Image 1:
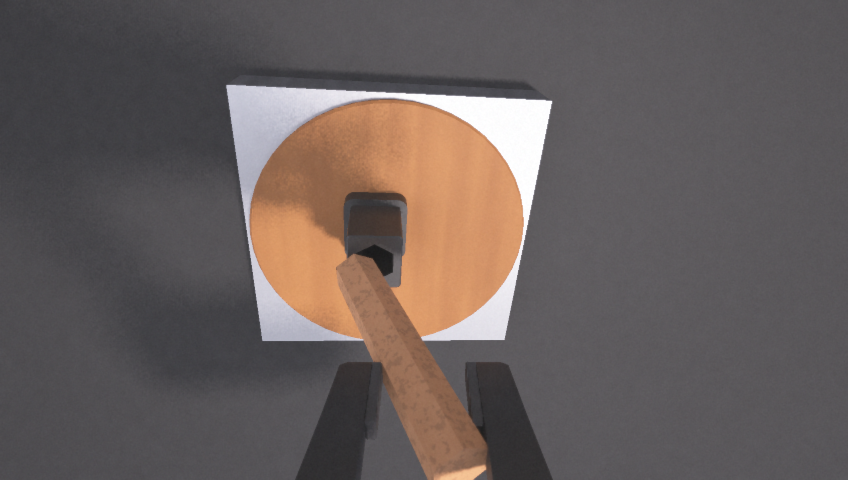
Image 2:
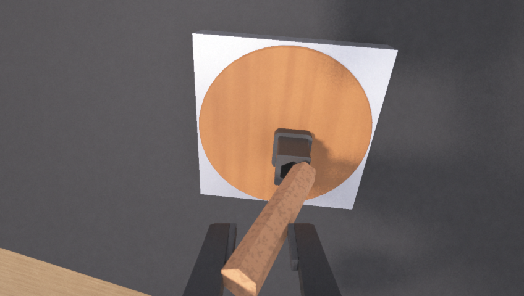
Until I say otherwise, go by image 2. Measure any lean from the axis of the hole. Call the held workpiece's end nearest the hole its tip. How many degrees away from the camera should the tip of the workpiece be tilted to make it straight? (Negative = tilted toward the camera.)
-4°
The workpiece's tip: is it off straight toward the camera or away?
Away, by 4°.
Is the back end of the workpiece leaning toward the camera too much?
Yes
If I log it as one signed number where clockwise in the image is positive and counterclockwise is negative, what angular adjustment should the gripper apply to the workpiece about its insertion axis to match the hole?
4°
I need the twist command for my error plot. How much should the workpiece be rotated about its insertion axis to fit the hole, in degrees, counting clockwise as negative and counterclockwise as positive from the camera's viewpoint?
-4°
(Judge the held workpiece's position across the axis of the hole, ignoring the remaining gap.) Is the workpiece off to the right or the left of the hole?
It's off to the right.
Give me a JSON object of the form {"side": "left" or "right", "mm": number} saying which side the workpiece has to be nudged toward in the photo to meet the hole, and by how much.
{"side": "left", "mm": 5.2}
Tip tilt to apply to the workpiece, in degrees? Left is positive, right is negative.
+19°
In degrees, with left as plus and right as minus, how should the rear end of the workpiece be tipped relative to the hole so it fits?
-19°
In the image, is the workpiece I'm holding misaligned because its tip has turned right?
Yes
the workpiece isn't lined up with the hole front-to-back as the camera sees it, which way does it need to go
back, away from the camera
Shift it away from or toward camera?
Away
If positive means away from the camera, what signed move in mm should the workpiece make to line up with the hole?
+0.7 mm
